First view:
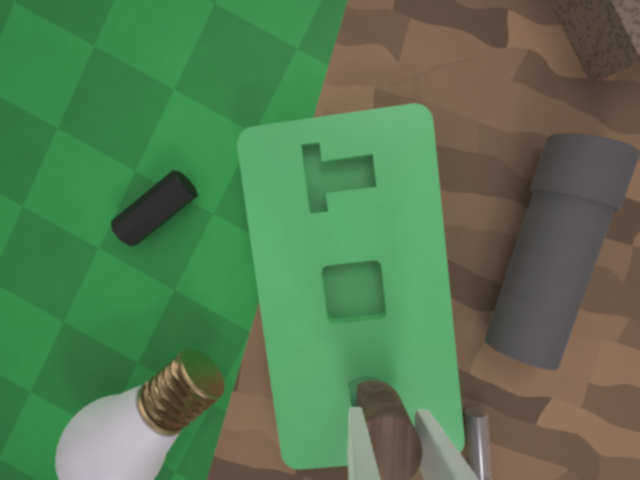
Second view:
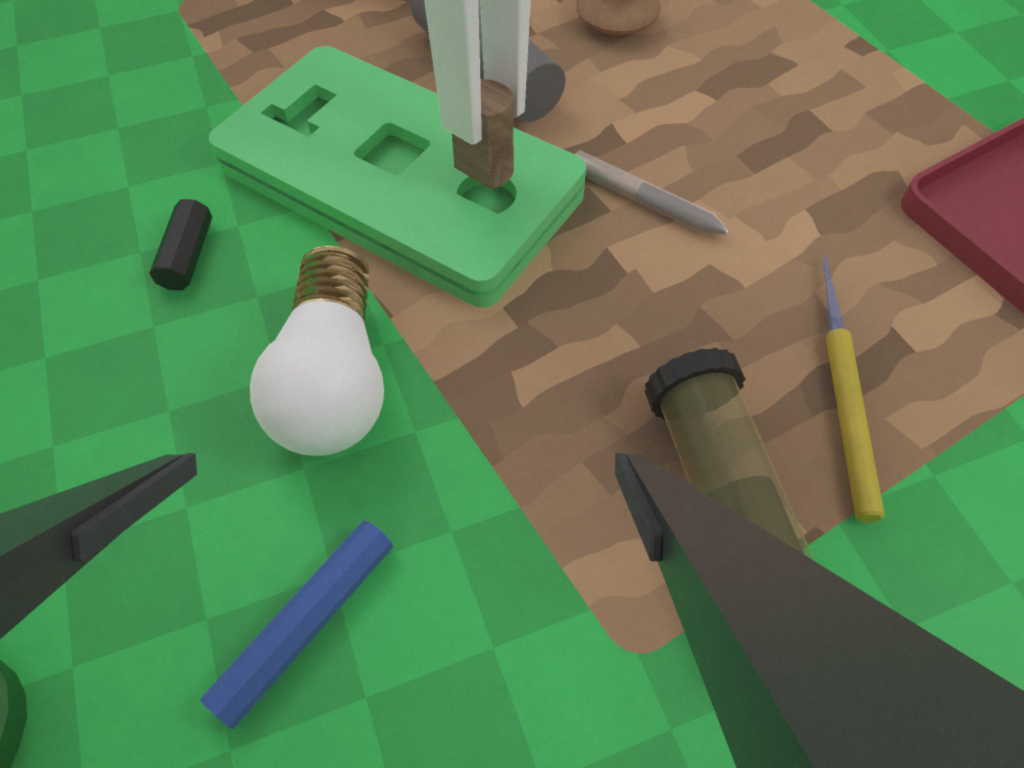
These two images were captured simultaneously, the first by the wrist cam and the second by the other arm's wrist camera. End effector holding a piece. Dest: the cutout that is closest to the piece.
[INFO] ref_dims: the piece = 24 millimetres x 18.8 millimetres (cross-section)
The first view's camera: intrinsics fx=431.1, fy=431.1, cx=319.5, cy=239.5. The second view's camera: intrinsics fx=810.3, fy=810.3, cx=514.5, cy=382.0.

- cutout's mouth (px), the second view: (486, 193)
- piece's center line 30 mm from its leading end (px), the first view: (384, 449)
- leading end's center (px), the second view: (483, 169)
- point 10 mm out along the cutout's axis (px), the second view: (485, 174)
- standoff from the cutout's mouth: 10 mm
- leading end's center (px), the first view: (372, 409)
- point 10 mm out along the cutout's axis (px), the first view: (368, 415)
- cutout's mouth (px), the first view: (367, 403)
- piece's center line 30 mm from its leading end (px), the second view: (480, 103)
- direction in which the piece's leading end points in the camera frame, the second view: [0.00, 0.61, 0.79]
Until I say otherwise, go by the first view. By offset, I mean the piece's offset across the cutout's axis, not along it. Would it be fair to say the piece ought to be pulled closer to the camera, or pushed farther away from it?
pushed
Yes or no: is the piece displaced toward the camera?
Yes
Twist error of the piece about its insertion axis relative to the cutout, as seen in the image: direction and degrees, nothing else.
clockwise 9°
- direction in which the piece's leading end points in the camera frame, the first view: [-0.01, -0.04, 1.00]
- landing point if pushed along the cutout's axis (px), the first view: (371, 398)
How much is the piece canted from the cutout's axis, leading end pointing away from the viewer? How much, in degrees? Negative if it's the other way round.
+3
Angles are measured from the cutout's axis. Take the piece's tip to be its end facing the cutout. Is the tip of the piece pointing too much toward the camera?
No
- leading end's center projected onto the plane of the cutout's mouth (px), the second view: (484, 188)
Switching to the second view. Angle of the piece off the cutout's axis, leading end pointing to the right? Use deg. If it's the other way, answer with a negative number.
0
